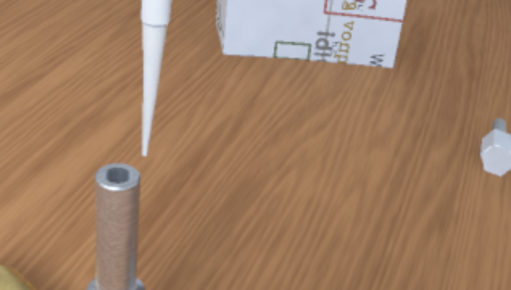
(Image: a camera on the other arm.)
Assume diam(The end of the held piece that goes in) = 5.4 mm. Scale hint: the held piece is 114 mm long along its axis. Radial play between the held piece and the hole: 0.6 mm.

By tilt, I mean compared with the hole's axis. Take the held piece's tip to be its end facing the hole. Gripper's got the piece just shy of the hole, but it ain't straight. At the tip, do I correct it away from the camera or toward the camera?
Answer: Toward
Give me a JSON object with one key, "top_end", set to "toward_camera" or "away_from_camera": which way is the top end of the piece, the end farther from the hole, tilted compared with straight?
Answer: {"top_end": "toward_camera"}
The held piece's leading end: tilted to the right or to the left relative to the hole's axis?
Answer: left
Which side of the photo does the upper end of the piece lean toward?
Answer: The right.
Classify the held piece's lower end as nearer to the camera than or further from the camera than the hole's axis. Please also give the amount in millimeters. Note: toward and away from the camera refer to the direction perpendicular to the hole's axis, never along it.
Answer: further, 6.9 mm
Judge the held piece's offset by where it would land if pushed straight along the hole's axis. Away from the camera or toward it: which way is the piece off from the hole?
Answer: away
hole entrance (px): (117, 175)
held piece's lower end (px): (144, 154)
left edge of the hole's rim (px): (104, 174)
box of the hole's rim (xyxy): [104, 167, 131, 183]
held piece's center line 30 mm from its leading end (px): (153, 48)
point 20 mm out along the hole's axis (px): (118, 104)
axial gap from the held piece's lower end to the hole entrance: 1.7 mm
